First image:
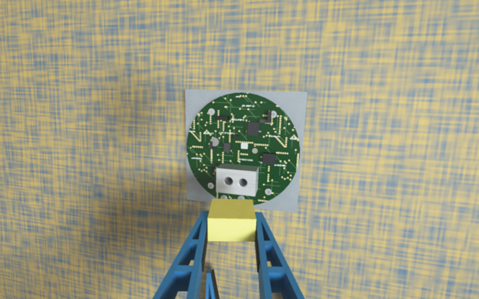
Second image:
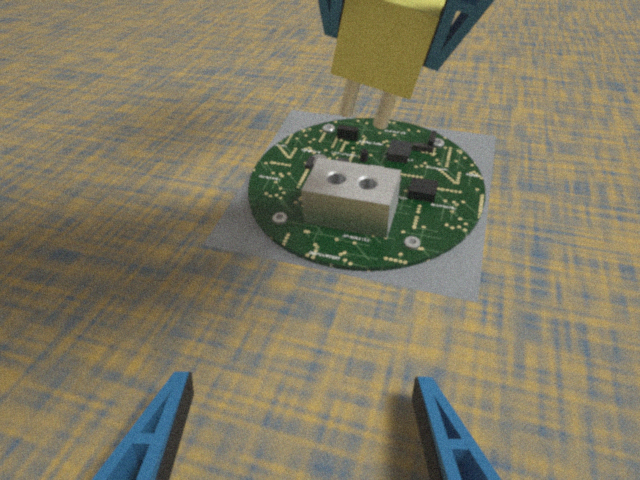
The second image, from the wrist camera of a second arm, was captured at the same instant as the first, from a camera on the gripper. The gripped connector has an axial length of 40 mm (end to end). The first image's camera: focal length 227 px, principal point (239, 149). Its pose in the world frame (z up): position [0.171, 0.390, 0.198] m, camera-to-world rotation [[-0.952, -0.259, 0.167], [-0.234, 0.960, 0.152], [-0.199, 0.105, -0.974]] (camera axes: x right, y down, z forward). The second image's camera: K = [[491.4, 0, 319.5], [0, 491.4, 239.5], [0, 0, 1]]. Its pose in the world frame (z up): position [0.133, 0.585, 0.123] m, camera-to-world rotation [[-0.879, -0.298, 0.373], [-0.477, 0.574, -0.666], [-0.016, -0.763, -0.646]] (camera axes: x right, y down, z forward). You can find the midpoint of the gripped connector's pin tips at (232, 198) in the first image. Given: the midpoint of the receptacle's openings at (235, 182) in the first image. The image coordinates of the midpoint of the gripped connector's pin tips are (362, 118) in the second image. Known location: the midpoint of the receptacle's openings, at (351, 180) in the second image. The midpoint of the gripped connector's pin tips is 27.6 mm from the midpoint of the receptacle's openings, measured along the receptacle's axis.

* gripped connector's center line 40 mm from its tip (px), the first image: (231, 230)
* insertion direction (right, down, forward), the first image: [0.20, -0.19, 0.96]
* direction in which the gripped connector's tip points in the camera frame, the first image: [-0.02, -0.20, 0.98]
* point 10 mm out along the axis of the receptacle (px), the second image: (352, 157)
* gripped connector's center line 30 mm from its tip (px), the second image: (387, 30)
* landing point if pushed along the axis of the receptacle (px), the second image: (361, 184)
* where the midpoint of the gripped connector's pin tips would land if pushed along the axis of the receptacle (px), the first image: (240, 184)

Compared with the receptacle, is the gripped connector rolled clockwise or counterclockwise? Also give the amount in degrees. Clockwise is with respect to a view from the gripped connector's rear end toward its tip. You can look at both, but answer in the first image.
0°

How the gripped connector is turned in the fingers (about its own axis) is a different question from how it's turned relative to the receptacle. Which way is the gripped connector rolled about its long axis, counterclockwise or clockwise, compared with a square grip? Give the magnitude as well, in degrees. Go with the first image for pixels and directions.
0°

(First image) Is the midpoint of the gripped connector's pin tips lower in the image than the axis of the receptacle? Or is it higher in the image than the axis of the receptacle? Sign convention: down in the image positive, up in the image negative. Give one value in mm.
2

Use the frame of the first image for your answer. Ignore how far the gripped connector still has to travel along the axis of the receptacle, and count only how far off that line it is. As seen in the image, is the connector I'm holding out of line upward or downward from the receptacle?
downward

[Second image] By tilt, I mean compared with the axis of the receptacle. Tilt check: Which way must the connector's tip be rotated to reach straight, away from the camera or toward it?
The tip must be rotated 3° toward the camera.

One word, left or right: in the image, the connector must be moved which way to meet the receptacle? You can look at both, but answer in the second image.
left

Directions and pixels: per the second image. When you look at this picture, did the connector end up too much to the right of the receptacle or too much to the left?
right
